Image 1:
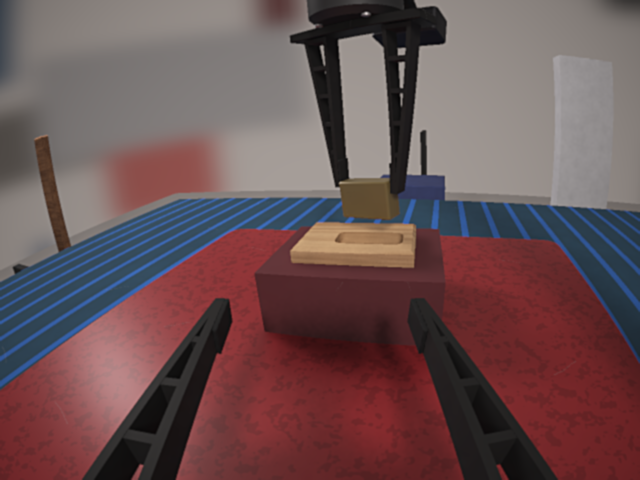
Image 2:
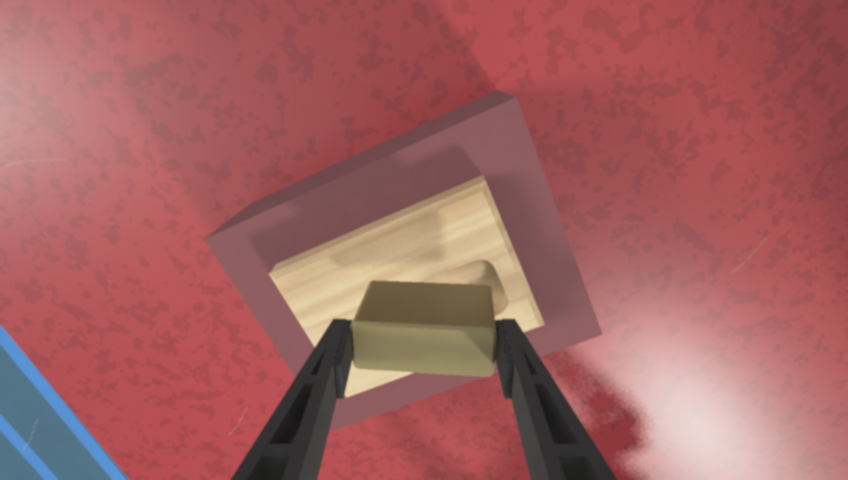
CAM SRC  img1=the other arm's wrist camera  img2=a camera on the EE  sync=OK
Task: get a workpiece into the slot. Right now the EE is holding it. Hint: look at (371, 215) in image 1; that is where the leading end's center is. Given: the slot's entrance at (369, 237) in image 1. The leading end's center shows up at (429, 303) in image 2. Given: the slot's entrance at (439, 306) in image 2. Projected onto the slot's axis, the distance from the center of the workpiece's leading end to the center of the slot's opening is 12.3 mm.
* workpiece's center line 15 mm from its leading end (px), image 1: (368, 193)
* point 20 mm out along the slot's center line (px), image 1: (368, 208)
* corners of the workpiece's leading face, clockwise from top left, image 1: (344, 217), (355, 211), (399, 214), (389, 220)
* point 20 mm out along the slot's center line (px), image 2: (441, 340)
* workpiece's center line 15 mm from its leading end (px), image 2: (425, 330)
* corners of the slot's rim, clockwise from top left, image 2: (366, 303), (489, 254), (512, 309), (394, 354)
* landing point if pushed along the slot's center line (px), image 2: (429, 284)
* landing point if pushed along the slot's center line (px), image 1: (371, 233)

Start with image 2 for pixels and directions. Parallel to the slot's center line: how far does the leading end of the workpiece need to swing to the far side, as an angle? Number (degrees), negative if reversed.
1

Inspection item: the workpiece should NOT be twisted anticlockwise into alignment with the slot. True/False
False

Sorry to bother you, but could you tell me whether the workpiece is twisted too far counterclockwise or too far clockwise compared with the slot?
Clockwise

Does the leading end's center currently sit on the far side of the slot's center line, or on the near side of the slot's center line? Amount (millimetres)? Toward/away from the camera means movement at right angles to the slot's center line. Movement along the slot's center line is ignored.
8.2 mm to the near side

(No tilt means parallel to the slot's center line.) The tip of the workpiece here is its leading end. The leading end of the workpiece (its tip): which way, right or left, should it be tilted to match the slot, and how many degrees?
Left, 4°

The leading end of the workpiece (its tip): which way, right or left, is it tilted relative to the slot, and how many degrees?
Right, 4°

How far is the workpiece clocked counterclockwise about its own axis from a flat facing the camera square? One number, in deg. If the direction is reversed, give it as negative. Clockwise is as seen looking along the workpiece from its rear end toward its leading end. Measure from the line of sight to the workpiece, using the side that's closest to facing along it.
7

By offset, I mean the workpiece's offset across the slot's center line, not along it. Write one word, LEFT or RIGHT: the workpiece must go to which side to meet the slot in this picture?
RIGHT

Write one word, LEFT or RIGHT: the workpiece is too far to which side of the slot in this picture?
LEFT

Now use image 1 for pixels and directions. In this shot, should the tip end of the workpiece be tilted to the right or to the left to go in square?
It should be tilted to the left.

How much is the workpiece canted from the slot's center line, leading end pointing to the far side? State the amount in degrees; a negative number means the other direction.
-2

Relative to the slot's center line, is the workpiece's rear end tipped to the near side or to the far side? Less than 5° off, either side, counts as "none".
none
